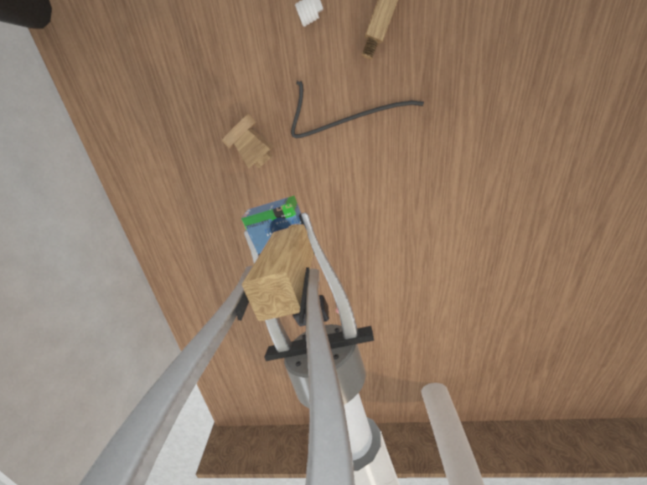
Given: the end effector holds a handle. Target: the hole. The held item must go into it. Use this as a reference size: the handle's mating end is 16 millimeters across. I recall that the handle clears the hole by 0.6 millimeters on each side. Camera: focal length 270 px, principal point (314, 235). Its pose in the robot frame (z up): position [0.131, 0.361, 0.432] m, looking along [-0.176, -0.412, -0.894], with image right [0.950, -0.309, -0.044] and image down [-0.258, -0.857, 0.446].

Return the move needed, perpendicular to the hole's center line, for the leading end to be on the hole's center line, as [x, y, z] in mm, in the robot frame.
[-14.4, 3.0, -0.1]
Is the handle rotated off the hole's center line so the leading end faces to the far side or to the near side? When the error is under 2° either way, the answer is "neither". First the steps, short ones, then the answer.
Leading end at (297, 233)
50 mm back along its center line: (285, 263)
If it were straight, that would be at (287, 271)
The difference has a component of 6.7 px to the near side
At about 1.5 px/mm, that's 6.7 / 1.5 = 4.5 mm
Its back end leans asin(4.5 / 50) = 5° that way, so its leading end points to the far side
Answer: Far side
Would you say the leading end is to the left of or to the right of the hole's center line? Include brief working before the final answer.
Leading end at (297, 233), hole at (280, 228)
Gap along the axis ≈ 11.5 mm
Pushed straight in, it lands at (298, 227)
Its miss has a component of 17.3 px right
Scale that way ≈ 1.3 px/mm
Offset = 17.3 / 1.3 = 13.3 mm
Answer: Right
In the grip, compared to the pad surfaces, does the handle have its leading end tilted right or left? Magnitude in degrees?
1° right
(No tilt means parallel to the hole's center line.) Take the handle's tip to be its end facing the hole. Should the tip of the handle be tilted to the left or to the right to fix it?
The tip should be tilted to the left.
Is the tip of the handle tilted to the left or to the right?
The tip is tilted to the right.
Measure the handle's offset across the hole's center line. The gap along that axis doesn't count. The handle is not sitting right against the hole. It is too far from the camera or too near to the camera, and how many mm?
Too near to the camera, by 6.2 mm.
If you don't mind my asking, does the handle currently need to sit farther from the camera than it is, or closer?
farther
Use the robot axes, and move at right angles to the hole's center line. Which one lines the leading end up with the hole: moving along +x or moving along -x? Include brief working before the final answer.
Move right ≈ -13.3 mm, along [0.80, -0.60, 0.01]
Move to the far side ≈ 6.2 mm, along [-0.60, -0.80, 0.01]
x: -13.3 × 0.8 + 6.2 × -0.6 = -14.4 mm
Answer: -x
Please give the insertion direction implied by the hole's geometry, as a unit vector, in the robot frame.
[0.00, -0.02, -1.00]
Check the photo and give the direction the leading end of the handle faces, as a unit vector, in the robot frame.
[-0.01, -0.12, -0.99]
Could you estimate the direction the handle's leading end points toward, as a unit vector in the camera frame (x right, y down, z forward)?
[0.07, -0.34, 0.94]
